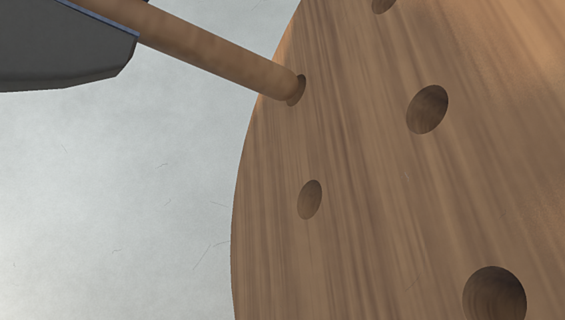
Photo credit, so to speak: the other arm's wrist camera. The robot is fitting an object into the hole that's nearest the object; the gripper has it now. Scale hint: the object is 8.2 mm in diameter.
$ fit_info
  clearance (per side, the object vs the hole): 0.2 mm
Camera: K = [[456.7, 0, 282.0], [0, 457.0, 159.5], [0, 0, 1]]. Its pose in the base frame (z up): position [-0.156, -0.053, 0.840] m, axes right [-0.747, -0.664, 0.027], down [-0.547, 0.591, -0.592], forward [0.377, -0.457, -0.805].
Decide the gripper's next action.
It's lined up and straight, so push it straight in.
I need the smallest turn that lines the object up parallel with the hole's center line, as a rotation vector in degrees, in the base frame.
[0, 0, -1]
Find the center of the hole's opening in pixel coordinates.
(295, 90)
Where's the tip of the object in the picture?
(295, 90)
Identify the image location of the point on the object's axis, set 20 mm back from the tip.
(224, 58)
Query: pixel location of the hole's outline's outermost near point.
(303, 93)
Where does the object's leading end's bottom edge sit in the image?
(292, 97)
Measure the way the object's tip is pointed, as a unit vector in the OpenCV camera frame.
[0.82, 0.28, 0.50]
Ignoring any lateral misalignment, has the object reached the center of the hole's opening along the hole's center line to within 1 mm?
yes
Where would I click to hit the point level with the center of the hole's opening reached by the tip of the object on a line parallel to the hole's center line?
(295, 90)
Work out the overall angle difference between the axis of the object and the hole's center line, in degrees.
1
